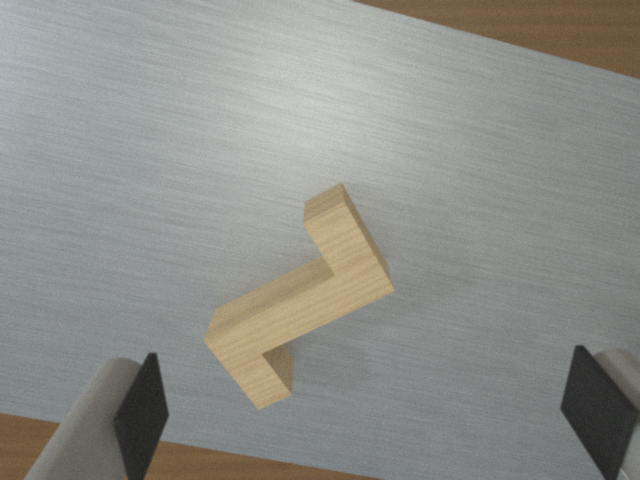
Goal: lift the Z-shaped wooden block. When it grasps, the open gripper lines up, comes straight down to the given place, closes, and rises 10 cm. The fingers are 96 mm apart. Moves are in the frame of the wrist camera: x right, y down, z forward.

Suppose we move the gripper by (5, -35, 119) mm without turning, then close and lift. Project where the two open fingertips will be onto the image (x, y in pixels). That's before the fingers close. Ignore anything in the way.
(254, 238) and (449, 234)

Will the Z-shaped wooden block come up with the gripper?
Yes
